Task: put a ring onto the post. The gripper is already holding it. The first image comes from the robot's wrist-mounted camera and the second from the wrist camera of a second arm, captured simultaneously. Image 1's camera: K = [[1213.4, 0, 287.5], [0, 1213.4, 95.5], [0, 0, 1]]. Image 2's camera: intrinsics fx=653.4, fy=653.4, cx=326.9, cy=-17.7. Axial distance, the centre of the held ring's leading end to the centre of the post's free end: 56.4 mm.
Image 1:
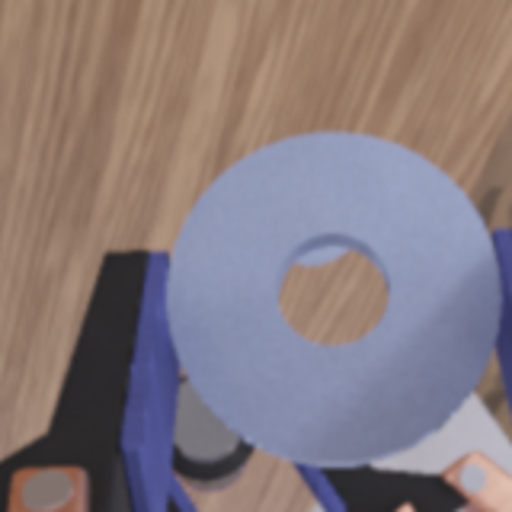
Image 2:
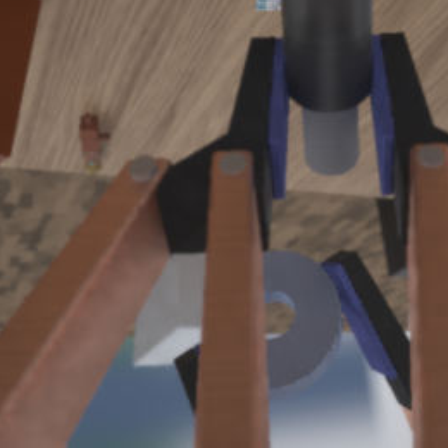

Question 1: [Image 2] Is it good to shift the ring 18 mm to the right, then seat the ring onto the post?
No. Tilt the ring's tail end 3 degrees to the left and 6 degrees toward the viewer, pivoting on its leading end. Then make that move, and guide it straight on.
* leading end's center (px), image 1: (333, 300)
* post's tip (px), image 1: (205, 415)
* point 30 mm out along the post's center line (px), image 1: (203, 398)
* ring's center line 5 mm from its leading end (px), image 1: (332, 290)
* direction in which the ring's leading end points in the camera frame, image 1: [0.05, 0.38, 0.92]
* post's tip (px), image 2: (331, 155)
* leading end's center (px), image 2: (271, 313)
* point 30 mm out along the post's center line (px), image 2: (334, 242)
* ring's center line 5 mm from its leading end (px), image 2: (273, 323)
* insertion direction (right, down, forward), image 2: [-0.03, -0.87, -0.48]
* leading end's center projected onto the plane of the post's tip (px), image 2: (254, 162)
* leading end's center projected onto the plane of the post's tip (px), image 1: (302, 357)
